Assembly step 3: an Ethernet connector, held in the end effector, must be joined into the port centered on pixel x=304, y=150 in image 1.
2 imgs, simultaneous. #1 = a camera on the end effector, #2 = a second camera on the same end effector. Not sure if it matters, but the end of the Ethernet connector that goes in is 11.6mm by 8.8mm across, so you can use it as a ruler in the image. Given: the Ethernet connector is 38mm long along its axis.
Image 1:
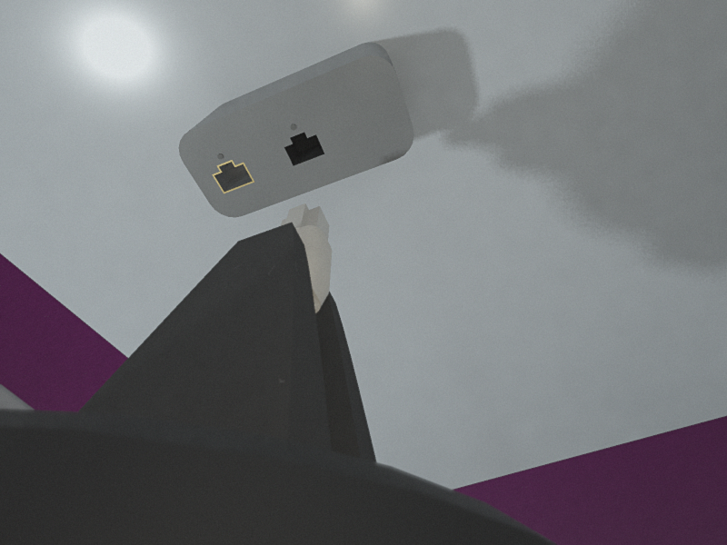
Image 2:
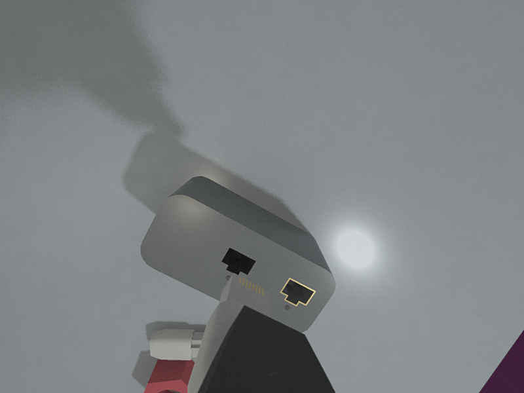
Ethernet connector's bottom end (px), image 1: [306, 222]
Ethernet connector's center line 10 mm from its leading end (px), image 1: [302, 239]
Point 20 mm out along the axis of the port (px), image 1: [296, 171]
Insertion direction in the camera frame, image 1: [0.00, -0.56, 0.83]
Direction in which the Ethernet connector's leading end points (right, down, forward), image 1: [-0.03, -0.54, 0.84]
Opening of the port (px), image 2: [238, 261]
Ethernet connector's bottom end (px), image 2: [246, 291]
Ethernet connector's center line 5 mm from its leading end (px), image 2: [244, 301]
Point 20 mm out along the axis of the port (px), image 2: [234, 288]
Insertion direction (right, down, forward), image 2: [-0.01, -0.24, 0.97]
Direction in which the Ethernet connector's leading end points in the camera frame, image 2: [0.02, -0.23, 0.97]
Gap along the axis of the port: 35.7 mm
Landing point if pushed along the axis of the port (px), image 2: [249, 241]
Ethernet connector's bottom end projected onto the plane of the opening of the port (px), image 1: [317, 175]

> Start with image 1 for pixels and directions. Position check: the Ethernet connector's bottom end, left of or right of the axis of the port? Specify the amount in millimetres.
6.7 mm right

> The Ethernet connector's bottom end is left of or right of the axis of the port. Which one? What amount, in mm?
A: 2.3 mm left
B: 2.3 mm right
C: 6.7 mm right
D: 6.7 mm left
C

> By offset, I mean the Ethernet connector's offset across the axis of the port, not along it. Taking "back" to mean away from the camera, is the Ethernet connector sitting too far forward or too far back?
too far back

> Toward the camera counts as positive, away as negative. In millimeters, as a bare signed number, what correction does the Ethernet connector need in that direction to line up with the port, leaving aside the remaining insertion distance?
7.2
